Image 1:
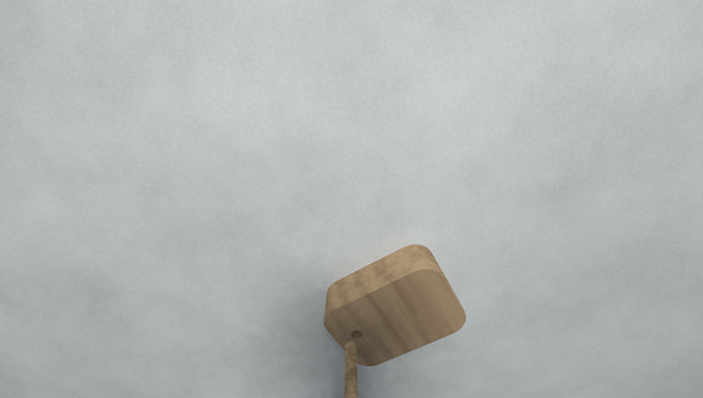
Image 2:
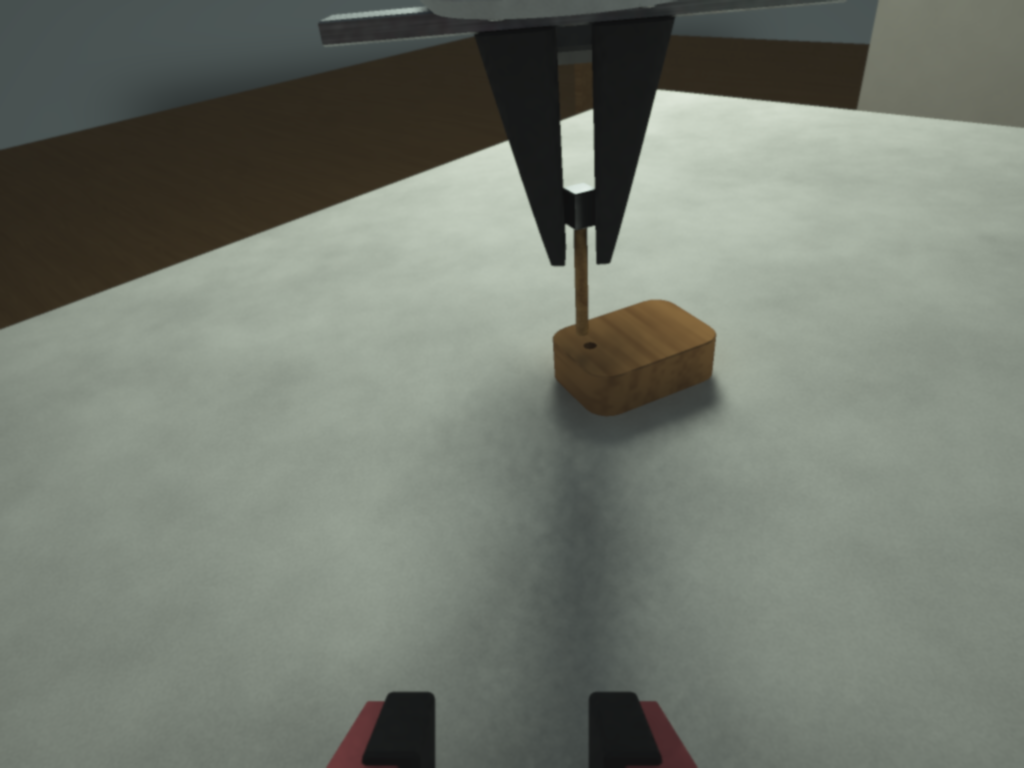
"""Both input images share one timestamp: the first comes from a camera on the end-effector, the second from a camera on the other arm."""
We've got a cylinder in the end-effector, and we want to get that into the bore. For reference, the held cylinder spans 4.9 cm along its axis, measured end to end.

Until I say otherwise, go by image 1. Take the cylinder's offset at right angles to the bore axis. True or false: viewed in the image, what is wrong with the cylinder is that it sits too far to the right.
False
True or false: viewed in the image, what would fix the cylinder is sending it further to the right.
True
